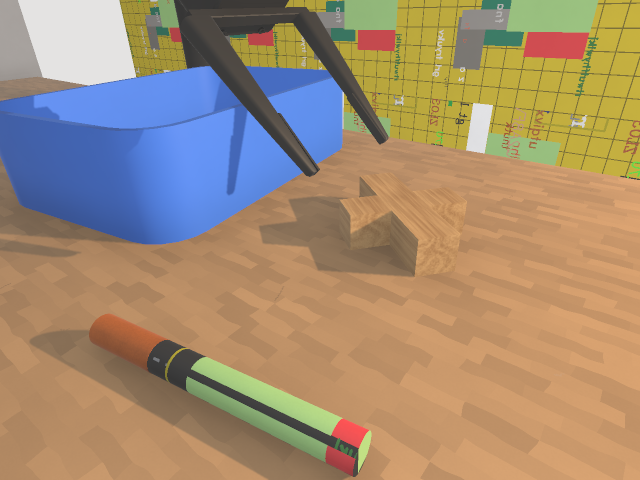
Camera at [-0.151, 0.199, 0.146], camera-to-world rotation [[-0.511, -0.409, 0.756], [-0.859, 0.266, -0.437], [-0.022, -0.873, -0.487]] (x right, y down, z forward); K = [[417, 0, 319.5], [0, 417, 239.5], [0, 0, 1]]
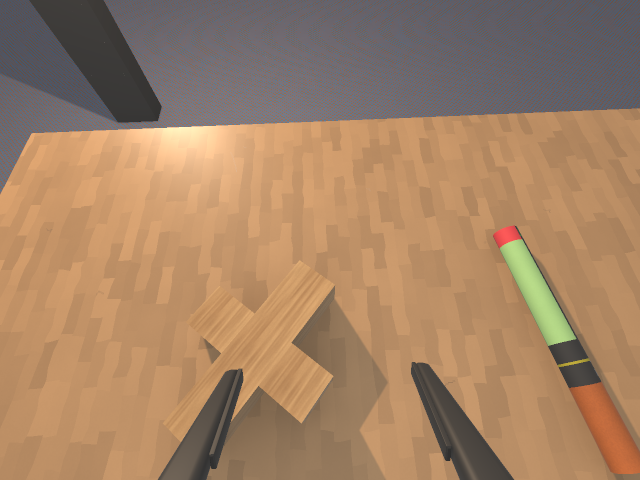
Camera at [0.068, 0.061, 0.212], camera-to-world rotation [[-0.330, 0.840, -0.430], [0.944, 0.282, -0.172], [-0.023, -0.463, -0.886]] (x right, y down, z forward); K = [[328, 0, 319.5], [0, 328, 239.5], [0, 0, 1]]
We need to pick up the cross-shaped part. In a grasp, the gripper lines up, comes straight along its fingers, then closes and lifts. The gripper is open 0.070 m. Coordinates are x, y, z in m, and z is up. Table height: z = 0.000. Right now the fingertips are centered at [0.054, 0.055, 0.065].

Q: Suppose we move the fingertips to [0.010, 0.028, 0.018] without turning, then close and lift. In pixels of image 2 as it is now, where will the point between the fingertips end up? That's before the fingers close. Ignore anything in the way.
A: [308, 291]

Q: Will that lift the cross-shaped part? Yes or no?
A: No
